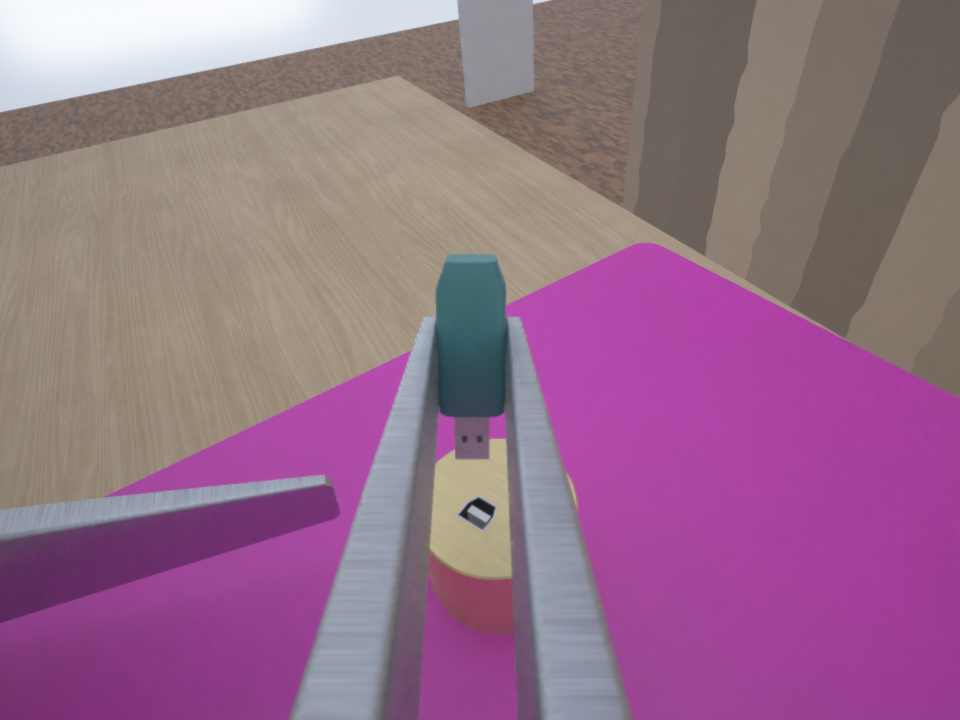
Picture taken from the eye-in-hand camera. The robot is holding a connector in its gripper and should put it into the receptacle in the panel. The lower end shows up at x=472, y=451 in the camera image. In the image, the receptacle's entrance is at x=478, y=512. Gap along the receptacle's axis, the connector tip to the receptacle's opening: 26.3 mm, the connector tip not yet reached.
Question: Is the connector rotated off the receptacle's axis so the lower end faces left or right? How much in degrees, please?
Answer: left, 6°

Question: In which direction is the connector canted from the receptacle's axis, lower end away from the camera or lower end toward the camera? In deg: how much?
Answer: toward, 18°

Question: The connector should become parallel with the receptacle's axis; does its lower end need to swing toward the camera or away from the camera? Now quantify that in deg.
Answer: away, 18°

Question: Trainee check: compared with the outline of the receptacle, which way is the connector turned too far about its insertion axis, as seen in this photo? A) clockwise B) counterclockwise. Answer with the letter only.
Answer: B

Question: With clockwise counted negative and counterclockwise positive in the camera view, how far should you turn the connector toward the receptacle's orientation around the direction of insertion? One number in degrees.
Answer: -36°

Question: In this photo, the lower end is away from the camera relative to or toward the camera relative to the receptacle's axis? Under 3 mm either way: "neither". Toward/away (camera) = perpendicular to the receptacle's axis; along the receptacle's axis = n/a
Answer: neither
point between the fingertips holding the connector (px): x=472, y=345
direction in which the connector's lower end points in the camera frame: [0.00, 0.92, 0.40]
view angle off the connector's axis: 58°
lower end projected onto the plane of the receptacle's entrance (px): x=480, y=513
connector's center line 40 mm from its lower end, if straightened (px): x=455, y=319
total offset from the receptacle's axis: 1 mm
